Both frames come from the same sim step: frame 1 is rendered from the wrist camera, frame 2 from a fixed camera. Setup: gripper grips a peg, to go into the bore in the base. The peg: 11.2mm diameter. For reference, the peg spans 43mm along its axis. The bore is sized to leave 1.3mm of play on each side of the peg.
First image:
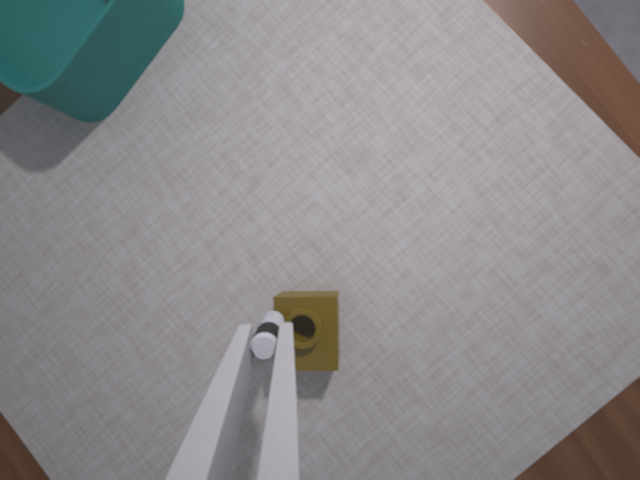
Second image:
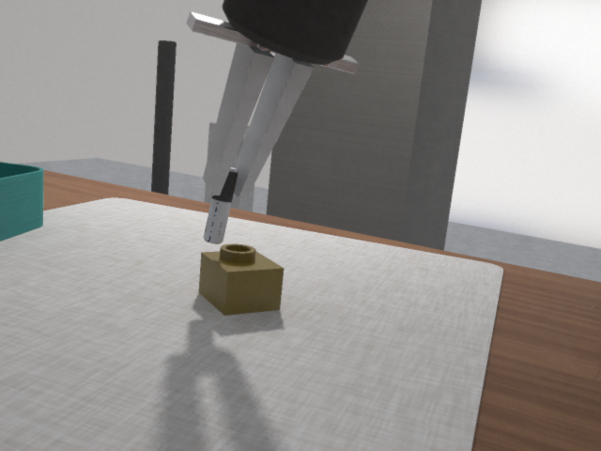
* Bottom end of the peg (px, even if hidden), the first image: (273, 321)
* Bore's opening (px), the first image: (301, 329)
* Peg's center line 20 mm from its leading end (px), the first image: (269, 332)
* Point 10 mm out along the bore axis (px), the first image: (298, 334)
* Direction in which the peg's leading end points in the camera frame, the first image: [-0.06, 0.01, 1.00]
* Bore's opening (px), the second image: (238, 248)
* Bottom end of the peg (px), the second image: (212, 241)
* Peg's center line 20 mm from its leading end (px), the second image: (220, 207)
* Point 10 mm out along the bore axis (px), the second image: (239, 231)
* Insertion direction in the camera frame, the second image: [-0.10, 0.97, 0.21]
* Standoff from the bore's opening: 3 mm
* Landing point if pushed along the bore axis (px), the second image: (212, 247)
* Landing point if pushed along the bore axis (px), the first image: (274, 320)

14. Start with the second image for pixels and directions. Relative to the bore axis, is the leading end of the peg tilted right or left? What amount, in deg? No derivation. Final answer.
8° left

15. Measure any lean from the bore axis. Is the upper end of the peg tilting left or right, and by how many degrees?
Right, 8 degrees

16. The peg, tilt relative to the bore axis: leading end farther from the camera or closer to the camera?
Closer

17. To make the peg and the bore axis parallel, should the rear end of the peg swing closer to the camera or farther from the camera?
Closer

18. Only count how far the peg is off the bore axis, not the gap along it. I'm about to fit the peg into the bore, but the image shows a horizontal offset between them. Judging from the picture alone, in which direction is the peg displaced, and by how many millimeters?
Left, 15 mm.

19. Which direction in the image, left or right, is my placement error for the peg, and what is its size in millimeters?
Left, 15 mm

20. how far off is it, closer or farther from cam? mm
closer, 1 mm

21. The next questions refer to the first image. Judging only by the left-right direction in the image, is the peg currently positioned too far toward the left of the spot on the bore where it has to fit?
Yes

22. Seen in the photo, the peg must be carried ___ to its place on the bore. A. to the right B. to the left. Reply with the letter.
A
